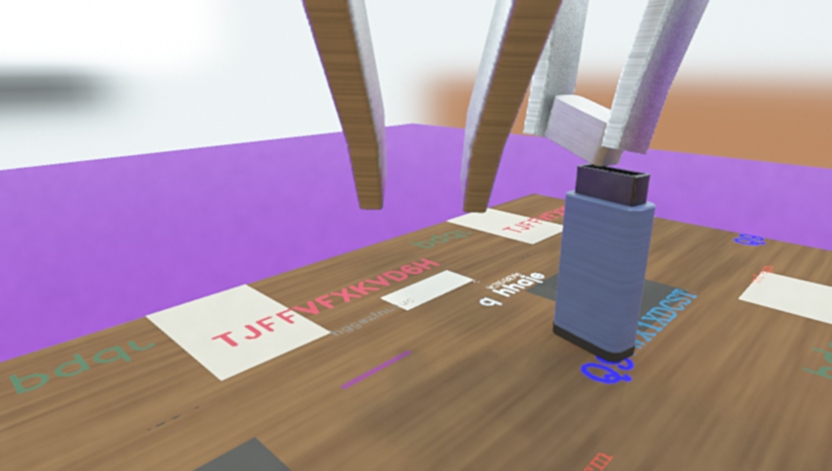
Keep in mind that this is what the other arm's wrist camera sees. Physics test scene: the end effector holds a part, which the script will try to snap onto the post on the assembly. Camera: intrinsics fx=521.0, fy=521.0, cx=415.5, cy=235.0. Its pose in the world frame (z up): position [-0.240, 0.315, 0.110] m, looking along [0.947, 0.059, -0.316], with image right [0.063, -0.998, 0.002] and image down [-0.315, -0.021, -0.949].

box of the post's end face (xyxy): [575, 163, 652, 177]
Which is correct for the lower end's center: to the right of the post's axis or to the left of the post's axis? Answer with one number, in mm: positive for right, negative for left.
-12
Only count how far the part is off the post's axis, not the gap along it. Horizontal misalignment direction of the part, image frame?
left
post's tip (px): [612, 169]
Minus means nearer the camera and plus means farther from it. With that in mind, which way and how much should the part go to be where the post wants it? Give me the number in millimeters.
-8 mm
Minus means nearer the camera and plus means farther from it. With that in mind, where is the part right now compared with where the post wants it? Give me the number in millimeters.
+8 mm
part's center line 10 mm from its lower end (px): [588, 124]
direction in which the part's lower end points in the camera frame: [-0.15, 0.84, 0.52]
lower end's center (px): [580, 148]
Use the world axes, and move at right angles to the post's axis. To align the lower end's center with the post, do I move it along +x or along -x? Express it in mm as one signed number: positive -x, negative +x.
+11
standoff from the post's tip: 6 mm
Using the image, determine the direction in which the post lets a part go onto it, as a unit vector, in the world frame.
[0.00, 0.00, -1.00]
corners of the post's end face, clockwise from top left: [575, 165], [591, 163], [652, 174], [636, 177]
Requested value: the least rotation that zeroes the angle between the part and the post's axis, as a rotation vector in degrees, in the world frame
[-9, 13, 0]
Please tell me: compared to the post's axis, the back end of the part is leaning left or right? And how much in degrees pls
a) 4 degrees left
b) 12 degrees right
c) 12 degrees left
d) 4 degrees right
b
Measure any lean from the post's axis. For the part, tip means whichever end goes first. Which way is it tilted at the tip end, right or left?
left
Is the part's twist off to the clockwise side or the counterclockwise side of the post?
clockwise
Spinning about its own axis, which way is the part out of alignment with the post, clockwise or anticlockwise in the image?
It's out clockwise.
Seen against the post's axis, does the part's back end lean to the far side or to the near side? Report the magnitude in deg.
10 degrees to the near side
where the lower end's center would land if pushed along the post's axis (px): [578, 163]
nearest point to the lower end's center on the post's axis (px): [614, 153]
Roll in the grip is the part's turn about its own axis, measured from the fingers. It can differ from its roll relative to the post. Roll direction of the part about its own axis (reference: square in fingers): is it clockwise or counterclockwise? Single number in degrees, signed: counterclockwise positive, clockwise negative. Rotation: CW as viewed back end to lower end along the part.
0
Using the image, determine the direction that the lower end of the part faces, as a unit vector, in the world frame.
[0.22, 0.16, -0.96]
